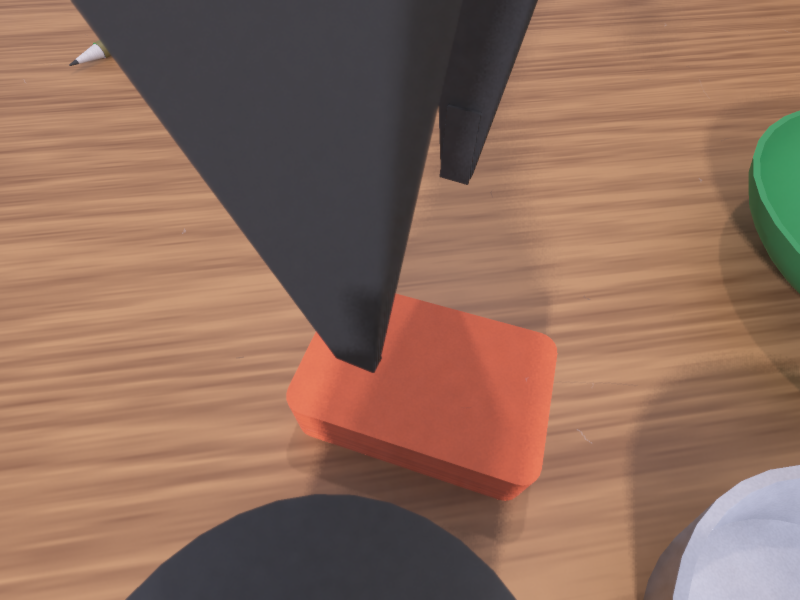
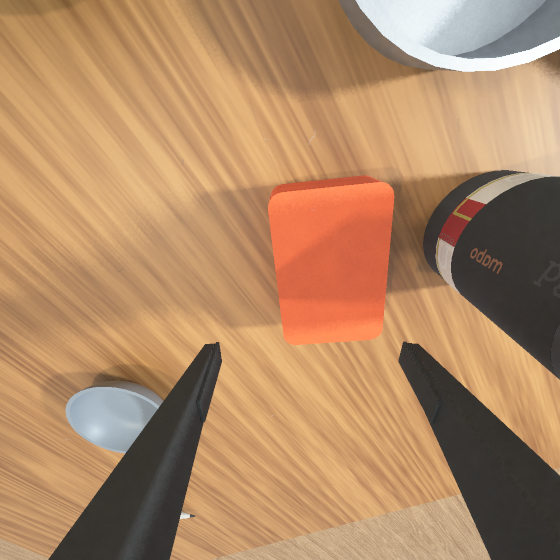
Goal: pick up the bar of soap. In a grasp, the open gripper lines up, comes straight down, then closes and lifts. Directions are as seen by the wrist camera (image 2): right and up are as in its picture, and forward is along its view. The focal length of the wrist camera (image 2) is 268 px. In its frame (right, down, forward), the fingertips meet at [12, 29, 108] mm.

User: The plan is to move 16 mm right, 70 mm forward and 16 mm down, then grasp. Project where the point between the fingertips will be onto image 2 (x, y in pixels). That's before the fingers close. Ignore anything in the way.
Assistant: [322, 347]

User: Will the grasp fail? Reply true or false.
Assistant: true

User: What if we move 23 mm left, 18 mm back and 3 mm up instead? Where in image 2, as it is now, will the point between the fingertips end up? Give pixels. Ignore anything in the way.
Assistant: [246, 357]

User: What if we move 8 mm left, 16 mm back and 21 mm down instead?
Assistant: [291, 424]

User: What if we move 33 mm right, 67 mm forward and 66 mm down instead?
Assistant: [349, 425]

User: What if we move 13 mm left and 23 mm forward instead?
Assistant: [278, 339]

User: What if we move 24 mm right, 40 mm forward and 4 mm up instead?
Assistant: [345, 325]

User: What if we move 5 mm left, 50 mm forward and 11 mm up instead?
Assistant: [291, 309]

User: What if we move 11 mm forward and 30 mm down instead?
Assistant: [307, 413]

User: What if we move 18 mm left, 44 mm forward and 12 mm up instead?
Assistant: [269, 309]
